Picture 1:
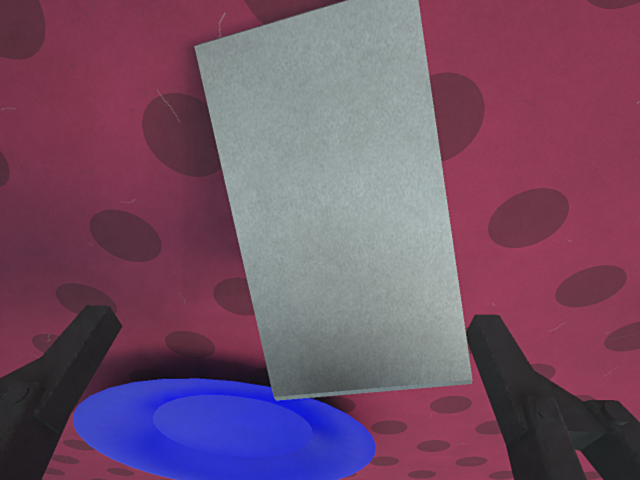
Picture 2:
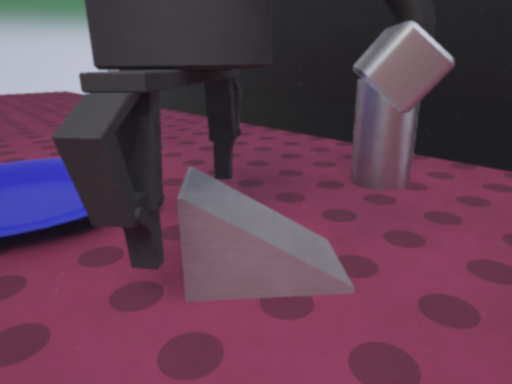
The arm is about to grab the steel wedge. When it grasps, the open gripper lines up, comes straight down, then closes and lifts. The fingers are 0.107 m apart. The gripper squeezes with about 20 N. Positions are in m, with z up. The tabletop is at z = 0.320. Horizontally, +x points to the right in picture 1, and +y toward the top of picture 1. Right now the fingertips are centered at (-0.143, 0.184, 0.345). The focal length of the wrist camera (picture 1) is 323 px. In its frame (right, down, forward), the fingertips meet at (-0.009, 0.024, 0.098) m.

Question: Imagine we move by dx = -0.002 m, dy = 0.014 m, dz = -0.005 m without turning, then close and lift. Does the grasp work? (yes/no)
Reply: yes
